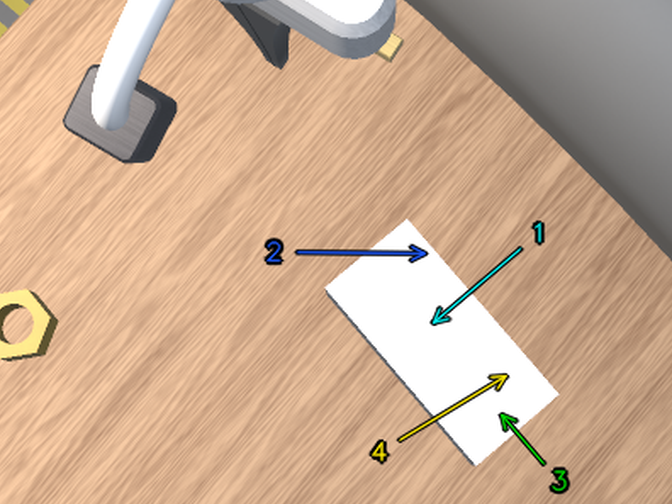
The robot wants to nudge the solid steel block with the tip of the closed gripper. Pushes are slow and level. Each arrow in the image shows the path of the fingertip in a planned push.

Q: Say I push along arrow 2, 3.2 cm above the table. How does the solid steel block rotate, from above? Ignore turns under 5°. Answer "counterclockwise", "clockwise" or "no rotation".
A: clockwise
